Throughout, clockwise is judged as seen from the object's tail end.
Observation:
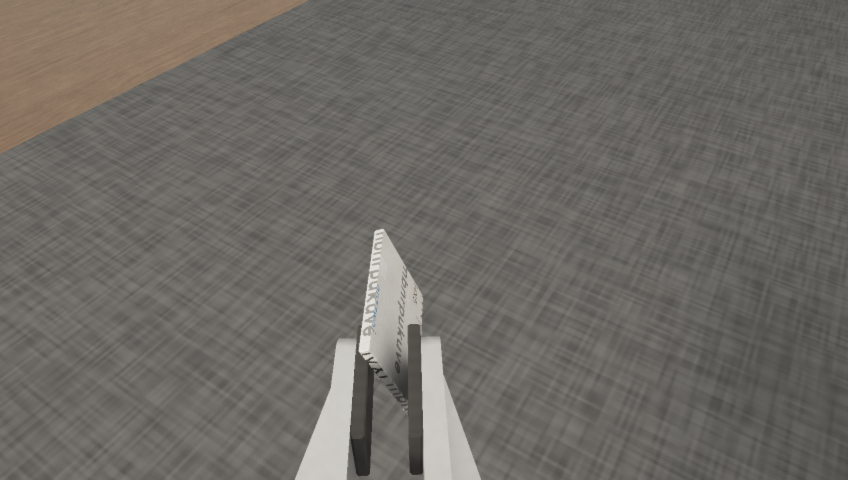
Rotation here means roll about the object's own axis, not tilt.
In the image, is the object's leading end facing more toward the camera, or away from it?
away

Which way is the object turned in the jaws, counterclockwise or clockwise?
counterclockwise

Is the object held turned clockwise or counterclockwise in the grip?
counterclockwise
